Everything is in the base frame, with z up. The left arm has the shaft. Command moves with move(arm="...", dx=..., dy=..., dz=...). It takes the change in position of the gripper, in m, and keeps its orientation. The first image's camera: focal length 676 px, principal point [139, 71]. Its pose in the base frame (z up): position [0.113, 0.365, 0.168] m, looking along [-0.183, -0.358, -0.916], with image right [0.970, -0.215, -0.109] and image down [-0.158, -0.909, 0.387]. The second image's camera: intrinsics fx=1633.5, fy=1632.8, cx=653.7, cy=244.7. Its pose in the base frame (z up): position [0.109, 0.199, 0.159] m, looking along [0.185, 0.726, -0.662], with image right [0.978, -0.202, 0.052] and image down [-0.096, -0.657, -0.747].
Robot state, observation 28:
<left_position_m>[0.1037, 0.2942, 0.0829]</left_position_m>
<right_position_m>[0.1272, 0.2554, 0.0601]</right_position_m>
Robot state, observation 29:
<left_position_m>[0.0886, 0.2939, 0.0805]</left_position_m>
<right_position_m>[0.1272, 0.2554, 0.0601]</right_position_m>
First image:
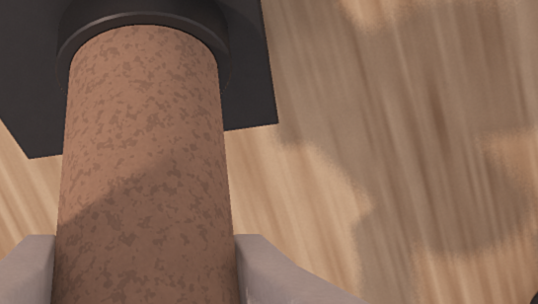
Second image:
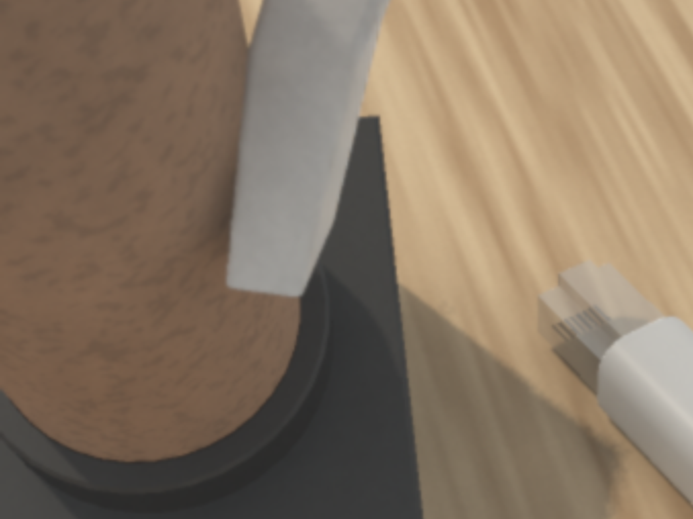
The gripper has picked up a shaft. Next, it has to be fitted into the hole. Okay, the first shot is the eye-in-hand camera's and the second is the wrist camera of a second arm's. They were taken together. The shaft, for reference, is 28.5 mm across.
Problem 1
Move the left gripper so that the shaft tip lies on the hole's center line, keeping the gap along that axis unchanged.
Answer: move(arm="left", dx=0.0000, dy=0.0000, dz=0.0000)
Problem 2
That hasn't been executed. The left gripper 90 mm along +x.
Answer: move(arm="left", dx=0.0900, dy=0.0000, dz=0.0000)
